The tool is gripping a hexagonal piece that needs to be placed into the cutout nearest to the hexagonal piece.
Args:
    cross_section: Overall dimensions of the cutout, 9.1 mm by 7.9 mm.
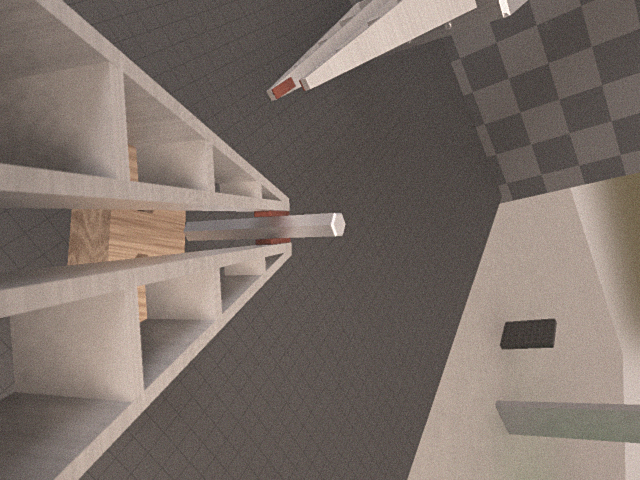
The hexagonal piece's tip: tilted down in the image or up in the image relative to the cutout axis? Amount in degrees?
Up, 9.9 degrees
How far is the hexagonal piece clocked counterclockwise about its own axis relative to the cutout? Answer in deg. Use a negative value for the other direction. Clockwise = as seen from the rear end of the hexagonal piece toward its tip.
12.5
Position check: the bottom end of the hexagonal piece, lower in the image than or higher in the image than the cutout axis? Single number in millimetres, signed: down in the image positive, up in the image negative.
-6.7
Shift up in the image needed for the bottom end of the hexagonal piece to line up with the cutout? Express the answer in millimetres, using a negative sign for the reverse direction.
-6.7
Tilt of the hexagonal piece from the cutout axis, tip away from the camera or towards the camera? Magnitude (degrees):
Towards, 2.4 degrees
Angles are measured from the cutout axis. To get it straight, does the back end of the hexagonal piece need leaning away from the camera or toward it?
Toward the camera
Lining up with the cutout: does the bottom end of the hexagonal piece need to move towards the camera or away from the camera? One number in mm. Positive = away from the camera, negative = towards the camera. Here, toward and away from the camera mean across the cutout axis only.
0.6
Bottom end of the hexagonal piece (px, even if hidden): (190, 231)
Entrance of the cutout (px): (142, 262)
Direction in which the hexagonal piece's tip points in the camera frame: [-0.83, 0.01, 0.55]
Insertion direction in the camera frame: [-0.78, 0.17, 0.61]
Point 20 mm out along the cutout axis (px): (168, 255)
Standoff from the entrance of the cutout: 39.2 mm
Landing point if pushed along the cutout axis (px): (136, 248)
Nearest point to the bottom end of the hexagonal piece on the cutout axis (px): (197, 247)
